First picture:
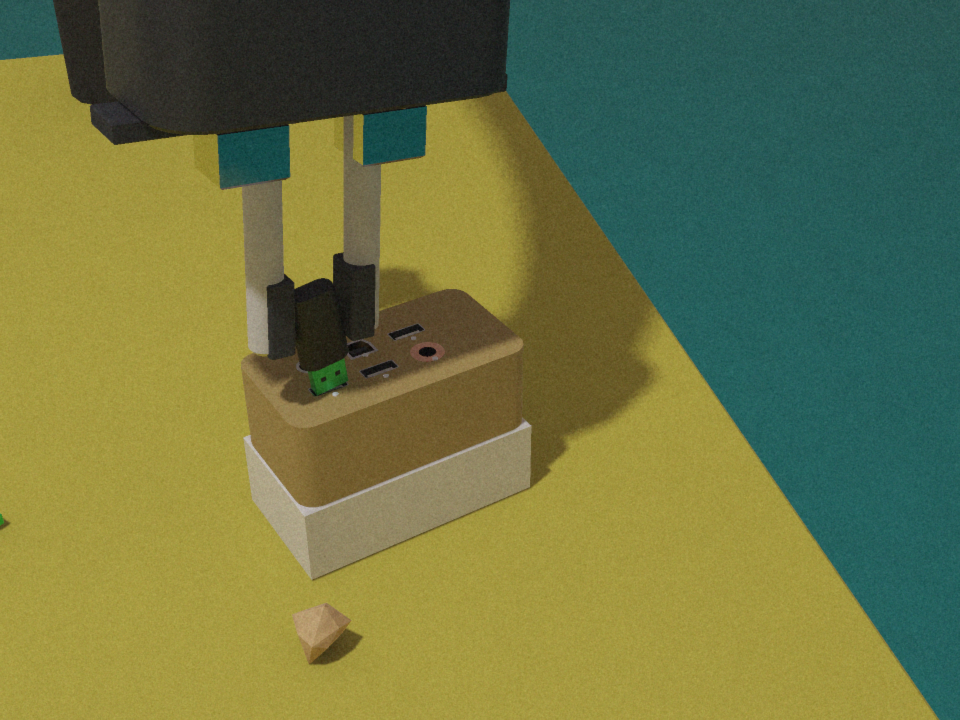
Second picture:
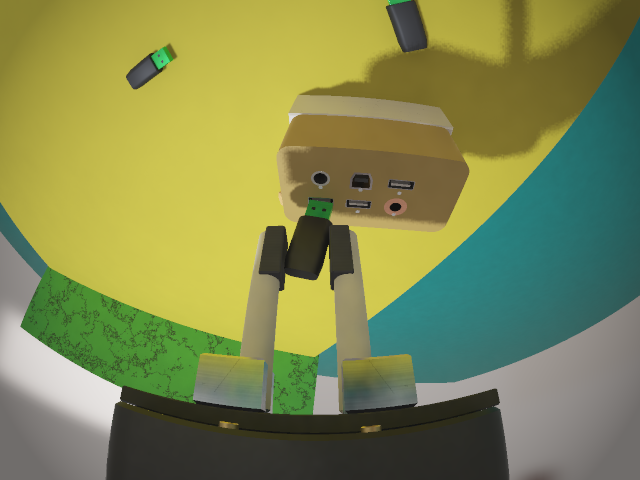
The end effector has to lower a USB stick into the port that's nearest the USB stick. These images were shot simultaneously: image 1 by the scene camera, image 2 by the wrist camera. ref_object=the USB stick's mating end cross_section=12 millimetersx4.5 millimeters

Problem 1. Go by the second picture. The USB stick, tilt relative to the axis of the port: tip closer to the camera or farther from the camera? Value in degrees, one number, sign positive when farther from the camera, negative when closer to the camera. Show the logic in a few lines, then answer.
Tip at [321, 203]
30 mm back along its center line: [306, 253]
If it were straight, that would be at [315, 251]
The difference has a component of 3.3 px farther from the camera
At about 1.32 px/mm, that's 3.3 / 1.32 = 2.5 mm
Its tail end leans asin(2.5 / 30) = 5° that way, so its tip points closer to the camera
So: -5
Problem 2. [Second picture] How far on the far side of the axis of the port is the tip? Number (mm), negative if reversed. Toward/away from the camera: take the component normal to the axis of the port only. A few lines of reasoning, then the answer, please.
The second picture: tip at [321, 203], port at [320, 201]
The first picture: tip at [330, 384], port at [328, 386]
Let g be the gap along the axis, d the offset away from the second picture's camera, and s the offset to the right in the second picture
s ≈ 0.5 mm
In the second picture it looks 1.1 mm out along the axis: 0.69 g + 0.73 d = 1.1
In the first picture it looks 0.6 mm out along the axis: 0.81 g - 0.56 d + 0.18 s = 0.6
Solving: g = 1.0 mm, d = 0.6 mm
So: 0.6
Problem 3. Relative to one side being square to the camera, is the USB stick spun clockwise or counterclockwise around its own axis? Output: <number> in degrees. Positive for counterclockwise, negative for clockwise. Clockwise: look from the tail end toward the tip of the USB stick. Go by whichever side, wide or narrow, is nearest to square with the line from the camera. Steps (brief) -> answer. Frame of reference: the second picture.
Across its tip, its midline runs from [310, 202] to [333, 205]
Square to the camera, that would run from [310, 200] to [332, 207]
So it's rolled about 12° counterclockwise
So: 12
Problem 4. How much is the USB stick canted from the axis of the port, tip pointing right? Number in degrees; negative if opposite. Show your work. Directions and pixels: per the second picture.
Tip at [321, 203]
30 mm back along its center line: [306, 253]
If it were straight, that would be at [315, 251]
The difference has a component of 8.1 px left
At about 2.28 px/mm, that's 8.1 / 2.28 = 3.6 mm
Its tail end leans asin(3.6 / 30) = 7° that way, so its tip points right
So: 7
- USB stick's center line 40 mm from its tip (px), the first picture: [310, 292]
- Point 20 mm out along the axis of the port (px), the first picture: [323, 337]
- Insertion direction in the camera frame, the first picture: [0.01, 0.82, 0.57]
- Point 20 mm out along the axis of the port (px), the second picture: [316, 231]
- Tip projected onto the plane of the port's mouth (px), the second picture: [321, 202]
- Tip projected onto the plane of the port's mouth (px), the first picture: [330, 387]
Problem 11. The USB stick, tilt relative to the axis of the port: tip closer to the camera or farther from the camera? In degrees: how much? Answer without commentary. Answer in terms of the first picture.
Farther, 7 degrees
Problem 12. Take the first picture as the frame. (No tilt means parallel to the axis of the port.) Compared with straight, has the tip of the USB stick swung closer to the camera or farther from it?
farther
